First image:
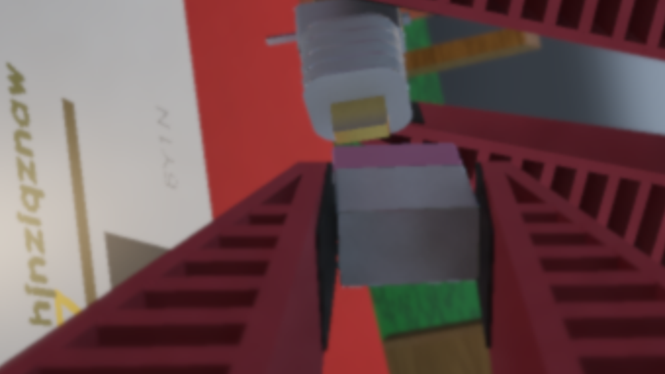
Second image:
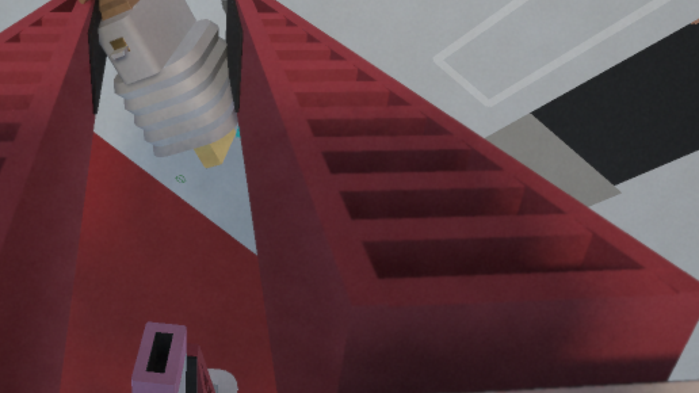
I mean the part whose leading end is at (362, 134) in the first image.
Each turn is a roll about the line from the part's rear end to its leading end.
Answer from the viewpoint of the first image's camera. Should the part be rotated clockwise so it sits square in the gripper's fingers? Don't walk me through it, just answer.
yes
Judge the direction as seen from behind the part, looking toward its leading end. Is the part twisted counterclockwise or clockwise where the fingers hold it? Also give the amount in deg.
clockwise, 23°
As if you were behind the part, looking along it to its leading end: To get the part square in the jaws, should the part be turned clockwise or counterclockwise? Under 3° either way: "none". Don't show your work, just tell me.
counterclockwise
